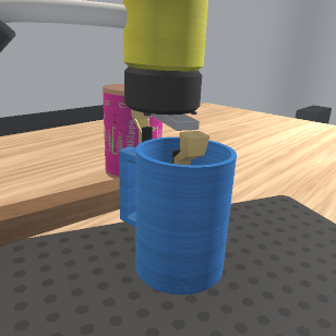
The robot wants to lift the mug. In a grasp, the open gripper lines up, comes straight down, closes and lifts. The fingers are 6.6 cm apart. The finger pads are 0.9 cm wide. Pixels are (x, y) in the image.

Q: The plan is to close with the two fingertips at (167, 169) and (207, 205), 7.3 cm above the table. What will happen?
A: A finger hits the mug on the way in.
